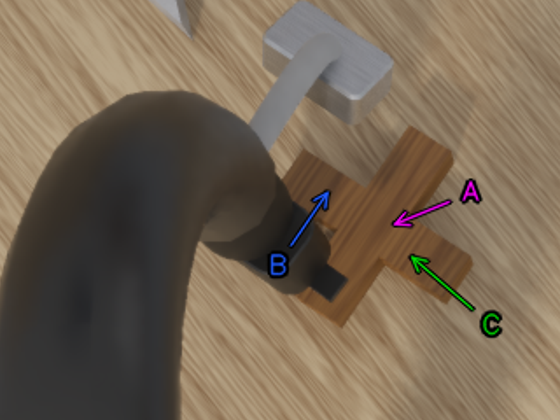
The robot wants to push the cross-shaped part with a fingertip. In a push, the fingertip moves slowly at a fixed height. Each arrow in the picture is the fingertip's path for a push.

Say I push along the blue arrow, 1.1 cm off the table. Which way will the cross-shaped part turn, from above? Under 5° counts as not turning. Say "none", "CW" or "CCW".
CW

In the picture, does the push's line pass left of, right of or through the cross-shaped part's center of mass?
Left of it

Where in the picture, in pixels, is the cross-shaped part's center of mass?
[375, 227]

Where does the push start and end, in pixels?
From [290, 245] to [327, 192]
